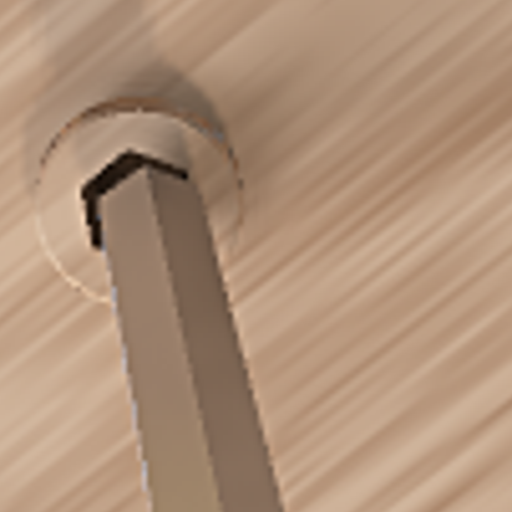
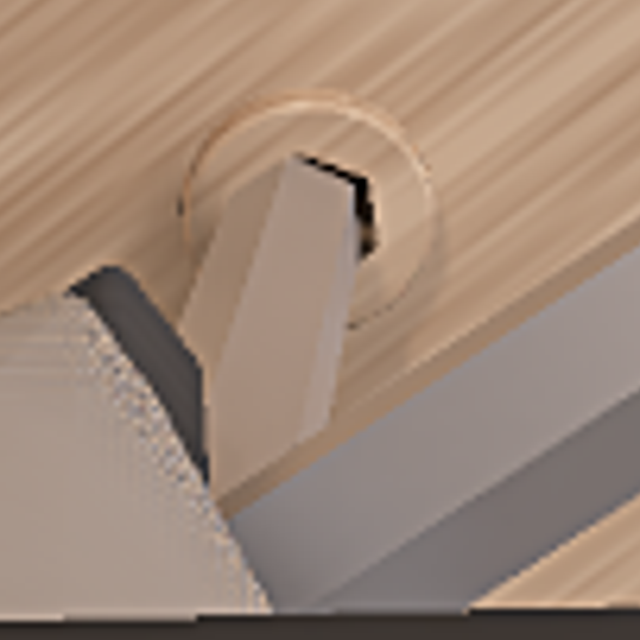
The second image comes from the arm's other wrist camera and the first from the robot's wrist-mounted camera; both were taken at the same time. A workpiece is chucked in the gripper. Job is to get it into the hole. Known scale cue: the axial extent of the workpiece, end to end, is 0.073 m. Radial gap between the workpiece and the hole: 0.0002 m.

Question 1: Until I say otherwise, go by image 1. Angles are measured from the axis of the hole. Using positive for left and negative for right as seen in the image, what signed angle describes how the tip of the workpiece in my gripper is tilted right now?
7°
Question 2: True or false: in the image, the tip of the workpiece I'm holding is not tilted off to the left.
False
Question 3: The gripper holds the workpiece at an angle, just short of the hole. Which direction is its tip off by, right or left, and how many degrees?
Left, 7 degrees
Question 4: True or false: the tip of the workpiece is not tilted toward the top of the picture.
False
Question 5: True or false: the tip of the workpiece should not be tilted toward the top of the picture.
True
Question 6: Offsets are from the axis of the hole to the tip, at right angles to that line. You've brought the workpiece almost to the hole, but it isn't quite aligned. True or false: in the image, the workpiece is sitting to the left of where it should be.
False
